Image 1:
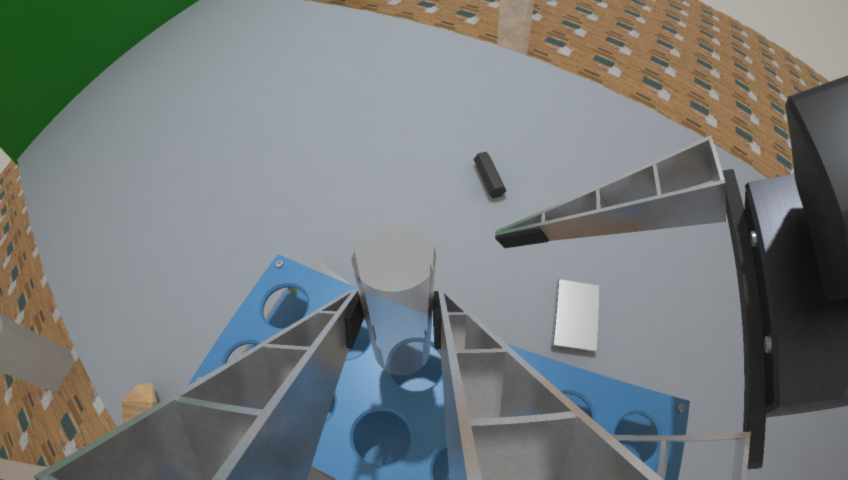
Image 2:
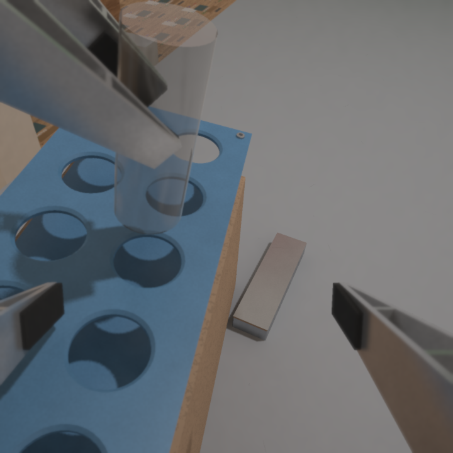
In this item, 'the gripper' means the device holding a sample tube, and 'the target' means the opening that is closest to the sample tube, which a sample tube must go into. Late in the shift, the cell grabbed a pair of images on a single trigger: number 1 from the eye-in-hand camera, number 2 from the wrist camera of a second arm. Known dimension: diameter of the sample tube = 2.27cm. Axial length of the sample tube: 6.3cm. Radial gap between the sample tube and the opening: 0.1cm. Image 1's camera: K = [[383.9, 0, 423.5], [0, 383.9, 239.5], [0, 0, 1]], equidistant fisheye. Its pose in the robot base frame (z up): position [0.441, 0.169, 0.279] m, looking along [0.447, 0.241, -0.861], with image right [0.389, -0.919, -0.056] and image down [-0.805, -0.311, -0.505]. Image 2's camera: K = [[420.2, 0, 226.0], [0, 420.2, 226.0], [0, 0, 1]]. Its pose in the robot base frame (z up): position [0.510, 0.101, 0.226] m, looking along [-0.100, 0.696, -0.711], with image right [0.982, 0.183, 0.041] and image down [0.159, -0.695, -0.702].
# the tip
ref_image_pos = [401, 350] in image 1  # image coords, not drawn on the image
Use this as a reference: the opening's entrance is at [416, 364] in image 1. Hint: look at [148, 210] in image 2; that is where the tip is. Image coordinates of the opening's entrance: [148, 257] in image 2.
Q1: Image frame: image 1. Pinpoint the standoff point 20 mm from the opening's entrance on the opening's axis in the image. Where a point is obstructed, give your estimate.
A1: [415, 348]
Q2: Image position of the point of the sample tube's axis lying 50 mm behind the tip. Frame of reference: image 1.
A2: [395, 282]
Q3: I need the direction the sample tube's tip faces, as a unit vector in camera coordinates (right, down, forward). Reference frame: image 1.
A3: [-0.01, 0.64, 0.77]
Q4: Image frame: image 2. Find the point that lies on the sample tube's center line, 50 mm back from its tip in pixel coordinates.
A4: [163, 75]
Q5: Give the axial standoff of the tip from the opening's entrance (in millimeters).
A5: 18.9 mm
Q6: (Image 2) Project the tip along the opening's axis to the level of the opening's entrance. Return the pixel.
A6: [145, 246]
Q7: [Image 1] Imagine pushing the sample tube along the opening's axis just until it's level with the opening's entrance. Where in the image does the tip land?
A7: [404, 365]
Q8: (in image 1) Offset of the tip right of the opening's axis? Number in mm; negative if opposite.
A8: -5.4
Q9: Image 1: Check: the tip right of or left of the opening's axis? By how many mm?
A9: left, 5.4 mm
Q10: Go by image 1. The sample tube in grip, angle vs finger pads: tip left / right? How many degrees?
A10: left, 0.8 deg
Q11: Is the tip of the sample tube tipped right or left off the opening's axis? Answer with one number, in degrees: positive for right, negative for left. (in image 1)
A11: -0.9
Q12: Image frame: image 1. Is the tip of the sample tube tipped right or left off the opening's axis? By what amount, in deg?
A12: left, 0.9 deg
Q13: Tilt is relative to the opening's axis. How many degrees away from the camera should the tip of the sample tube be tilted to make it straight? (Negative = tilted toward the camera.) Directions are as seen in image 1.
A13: 1.7°
